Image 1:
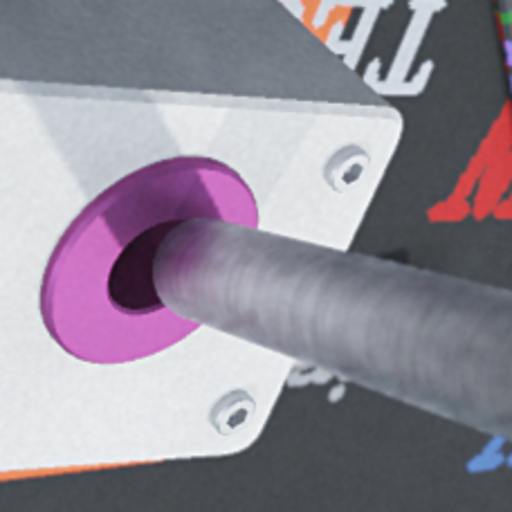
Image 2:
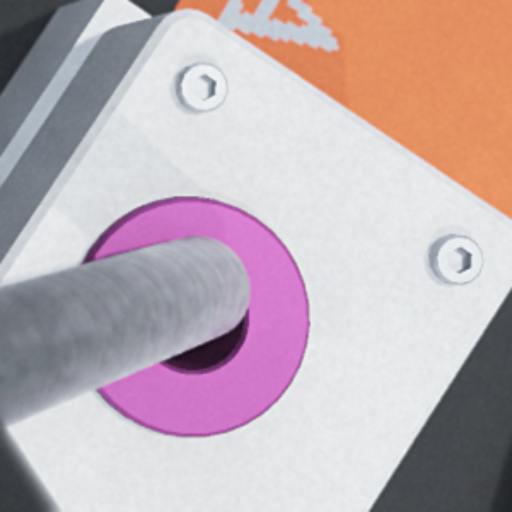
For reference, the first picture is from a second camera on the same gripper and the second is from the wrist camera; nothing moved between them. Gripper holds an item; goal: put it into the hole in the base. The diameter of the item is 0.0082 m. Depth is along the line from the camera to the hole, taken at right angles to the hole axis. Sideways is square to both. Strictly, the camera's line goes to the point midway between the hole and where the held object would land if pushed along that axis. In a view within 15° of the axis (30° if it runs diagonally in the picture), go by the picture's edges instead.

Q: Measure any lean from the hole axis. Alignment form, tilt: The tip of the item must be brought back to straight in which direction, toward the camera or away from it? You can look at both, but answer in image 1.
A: The tip must be brought back 33° toward the camera.
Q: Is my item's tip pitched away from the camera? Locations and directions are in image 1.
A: Yes.
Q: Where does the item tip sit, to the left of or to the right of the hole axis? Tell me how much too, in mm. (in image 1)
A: 2.6 mm right
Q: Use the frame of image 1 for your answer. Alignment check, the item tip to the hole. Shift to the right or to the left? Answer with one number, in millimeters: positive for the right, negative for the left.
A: -2.6
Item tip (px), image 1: (202, 268)
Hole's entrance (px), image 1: (157, 267)
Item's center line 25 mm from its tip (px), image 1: (315, 303)
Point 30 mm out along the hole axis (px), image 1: (366, 507)
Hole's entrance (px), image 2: (192, 317)
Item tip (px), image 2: (199, 286)
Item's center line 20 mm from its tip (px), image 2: (104, 320)
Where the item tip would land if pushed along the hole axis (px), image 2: (190, 284)
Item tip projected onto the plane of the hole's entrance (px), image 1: (186, 251)
